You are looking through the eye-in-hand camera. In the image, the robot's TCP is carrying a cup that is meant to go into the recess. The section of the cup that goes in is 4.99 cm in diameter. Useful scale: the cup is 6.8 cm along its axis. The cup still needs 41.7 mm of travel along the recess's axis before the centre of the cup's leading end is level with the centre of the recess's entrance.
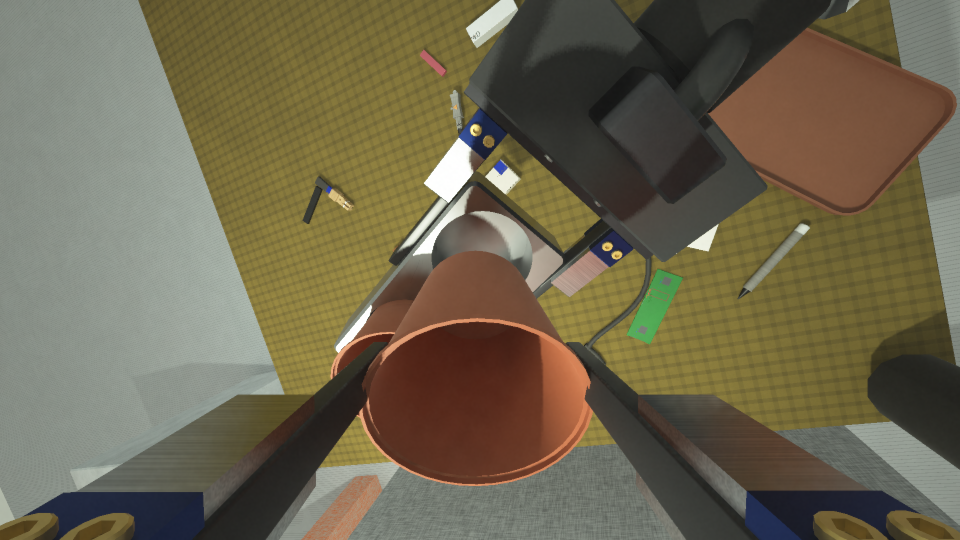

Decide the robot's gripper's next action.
Shift the cup 3.9 mm right. Then guide it straight in.
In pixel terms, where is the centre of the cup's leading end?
(475, 298)
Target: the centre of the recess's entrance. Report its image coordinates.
(482, 260)
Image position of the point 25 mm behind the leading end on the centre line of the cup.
(475, 329)
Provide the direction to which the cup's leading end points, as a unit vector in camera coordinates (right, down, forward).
[-0.02, -0.45, 0.89]
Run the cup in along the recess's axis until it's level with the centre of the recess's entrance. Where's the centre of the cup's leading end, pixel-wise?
(475, 260)
